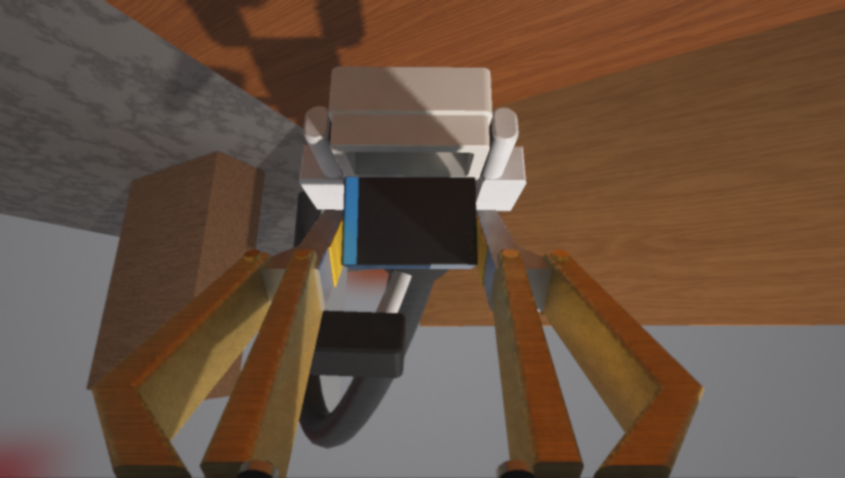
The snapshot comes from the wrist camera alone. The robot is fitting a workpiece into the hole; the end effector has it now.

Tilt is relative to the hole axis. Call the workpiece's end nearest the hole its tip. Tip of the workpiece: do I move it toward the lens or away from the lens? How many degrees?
Away from the lens, 6°
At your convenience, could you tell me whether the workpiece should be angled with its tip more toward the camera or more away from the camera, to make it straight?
Away
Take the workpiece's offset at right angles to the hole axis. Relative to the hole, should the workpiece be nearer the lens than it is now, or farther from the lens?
Farther
